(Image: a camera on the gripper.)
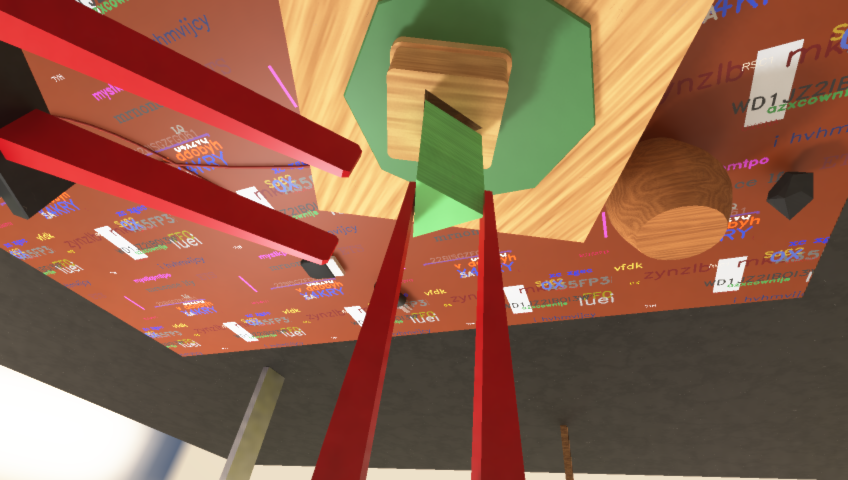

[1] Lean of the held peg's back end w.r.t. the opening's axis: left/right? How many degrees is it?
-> 3° right

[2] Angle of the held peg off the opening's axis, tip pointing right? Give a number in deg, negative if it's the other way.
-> -3

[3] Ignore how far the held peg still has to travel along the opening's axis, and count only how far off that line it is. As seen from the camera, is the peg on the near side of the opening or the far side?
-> far

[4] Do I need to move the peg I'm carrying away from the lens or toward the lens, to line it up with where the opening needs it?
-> I need to move it toward the lens.

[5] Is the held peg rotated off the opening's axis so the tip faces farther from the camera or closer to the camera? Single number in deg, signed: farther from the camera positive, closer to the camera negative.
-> -1
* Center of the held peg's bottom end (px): [442, 131]
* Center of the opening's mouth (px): [442, 123]
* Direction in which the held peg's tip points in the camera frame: [0.06, -0.76, 0.65]
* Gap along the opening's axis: 1.0 mm
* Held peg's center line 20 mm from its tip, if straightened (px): [438, 160]
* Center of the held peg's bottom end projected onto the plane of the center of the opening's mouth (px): [442, 130]
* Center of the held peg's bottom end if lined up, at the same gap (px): [442, 124]
